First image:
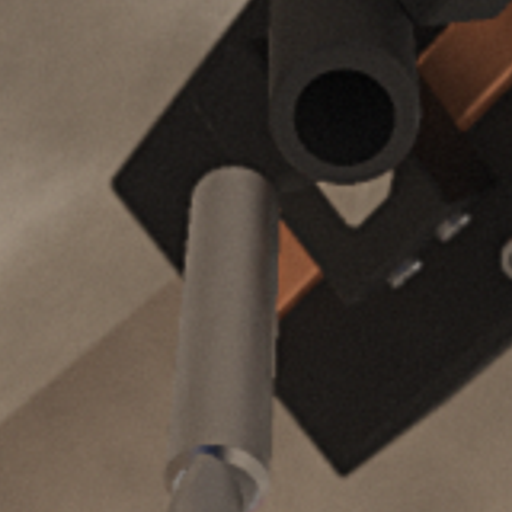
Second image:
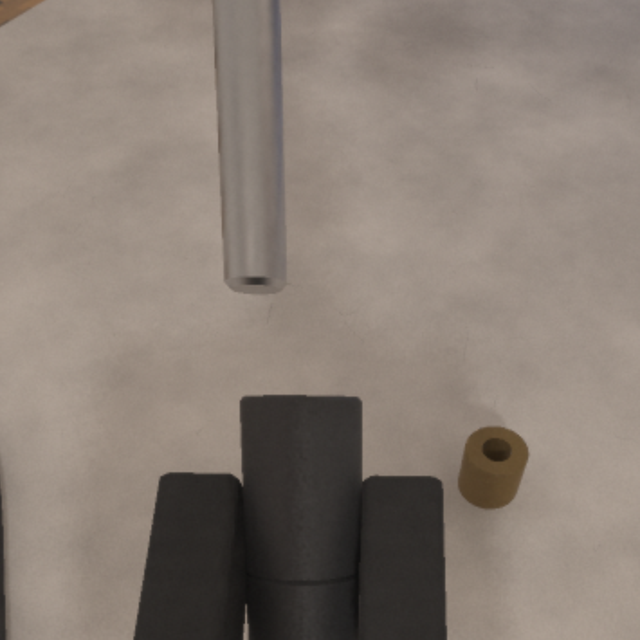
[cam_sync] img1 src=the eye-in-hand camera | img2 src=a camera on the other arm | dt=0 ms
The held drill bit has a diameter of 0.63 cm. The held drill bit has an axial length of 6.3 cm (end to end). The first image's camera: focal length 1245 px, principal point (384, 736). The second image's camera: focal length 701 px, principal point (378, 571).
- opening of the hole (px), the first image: (344, 119)
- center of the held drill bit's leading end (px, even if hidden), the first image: (236, 202)
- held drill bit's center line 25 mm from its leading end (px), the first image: (219, 452)
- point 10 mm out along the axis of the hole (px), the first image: (347, 199)
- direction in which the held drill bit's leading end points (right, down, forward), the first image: [-0.02, -0.84, 0.54]
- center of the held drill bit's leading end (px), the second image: (256, 289)
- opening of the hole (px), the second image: (301, 396)
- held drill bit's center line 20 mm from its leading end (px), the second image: (248, 67)
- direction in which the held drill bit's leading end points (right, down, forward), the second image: [0.00, 0.98, 0.20]
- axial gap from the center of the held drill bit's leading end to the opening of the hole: 11 mm
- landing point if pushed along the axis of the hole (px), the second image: (259, 398)
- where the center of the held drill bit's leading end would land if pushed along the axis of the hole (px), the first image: (240, 117)

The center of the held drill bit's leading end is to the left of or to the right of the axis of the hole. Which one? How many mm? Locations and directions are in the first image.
left, 8 mm

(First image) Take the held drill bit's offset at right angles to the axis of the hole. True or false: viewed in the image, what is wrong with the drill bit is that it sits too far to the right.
False

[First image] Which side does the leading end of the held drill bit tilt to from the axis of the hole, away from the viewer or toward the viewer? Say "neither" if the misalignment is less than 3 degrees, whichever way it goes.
neither

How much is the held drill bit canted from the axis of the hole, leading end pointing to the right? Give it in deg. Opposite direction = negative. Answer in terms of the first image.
1

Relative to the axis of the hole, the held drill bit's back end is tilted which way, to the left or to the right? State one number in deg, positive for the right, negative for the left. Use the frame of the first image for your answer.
-1

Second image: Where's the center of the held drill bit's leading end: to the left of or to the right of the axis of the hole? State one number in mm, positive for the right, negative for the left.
-4

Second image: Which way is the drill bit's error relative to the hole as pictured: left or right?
Left

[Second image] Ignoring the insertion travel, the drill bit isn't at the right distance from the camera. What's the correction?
Bring it closer to the camera.

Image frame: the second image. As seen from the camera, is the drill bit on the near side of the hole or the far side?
far

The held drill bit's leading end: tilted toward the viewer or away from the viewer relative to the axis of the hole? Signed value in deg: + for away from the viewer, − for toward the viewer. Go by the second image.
-1
